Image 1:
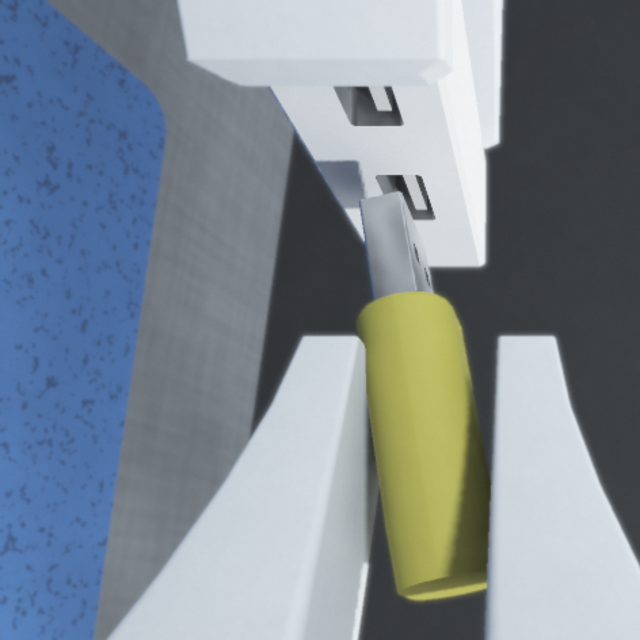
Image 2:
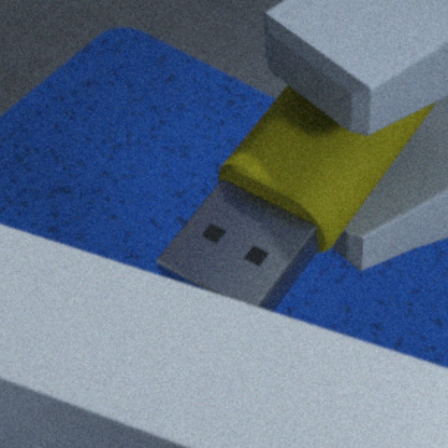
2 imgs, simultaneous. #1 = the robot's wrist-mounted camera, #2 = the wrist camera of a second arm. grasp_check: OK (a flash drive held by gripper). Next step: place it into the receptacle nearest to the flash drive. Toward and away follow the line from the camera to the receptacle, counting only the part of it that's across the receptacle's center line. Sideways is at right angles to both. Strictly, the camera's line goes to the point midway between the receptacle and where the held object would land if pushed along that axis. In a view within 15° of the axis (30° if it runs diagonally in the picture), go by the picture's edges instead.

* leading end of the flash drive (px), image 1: (393, 224)
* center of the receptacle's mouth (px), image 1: (407, 199)
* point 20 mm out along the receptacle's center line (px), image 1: (402, 368)
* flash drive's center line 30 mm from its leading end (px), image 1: (437, 488)
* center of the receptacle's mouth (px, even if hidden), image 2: (143, 314)
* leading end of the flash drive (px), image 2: (206, 298)
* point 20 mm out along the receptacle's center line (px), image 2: (232, 190)
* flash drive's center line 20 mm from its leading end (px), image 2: (311, 161)
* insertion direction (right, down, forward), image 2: [-0.39, 0.75, -0.53]
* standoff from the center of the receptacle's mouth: 5 mm
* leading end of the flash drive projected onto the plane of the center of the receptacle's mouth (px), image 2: (183, 332)
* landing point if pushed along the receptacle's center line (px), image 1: (395, 182)

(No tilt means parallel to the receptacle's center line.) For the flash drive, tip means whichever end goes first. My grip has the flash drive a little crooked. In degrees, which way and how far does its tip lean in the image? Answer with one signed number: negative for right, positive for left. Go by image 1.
10°

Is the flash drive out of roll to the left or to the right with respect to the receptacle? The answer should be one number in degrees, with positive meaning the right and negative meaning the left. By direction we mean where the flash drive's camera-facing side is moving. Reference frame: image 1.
-3

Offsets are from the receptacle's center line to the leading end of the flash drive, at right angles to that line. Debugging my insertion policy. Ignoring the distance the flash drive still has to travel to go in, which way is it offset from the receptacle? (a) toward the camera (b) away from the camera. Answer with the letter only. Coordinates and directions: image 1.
a

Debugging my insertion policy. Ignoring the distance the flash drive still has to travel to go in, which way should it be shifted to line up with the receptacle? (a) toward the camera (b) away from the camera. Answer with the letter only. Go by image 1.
b

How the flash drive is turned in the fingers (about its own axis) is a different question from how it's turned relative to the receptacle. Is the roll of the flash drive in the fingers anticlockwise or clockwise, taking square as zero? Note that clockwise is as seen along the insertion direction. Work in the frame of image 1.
anticlockwise

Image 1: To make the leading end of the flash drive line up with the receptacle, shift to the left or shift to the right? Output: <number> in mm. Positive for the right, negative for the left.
1

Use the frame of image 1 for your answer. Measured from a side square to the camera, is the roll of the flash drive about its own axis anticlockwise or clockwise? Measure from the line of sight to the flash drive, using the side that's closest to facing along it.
anticlockwise

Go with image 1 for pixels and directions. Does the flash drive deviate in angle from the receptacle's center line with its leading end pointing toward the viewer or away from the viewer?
away

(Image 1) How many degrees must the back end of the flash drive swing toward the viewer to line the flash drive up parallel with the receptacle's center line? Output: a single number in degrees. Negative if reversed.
-12

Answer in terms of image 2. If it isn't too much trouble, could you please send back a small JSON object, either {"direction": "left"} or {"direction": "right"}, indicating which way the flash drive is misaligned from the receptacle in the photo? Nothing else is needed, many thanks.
{"direction": "right"}

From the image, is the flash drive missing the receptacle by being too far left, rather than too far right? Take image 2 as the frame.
No
